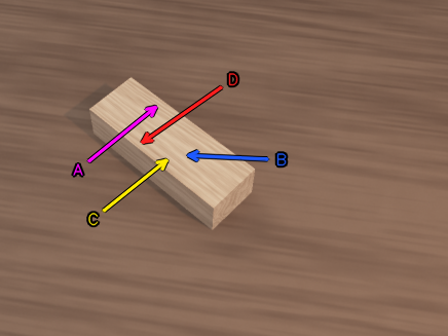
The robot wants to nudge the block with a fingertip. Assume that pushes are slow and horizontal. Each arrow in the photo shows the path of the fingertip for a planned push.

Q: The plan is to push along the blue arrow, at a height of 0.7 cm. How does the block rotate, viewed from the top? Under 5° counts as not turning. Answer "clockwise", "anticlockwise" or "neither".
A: clockwise
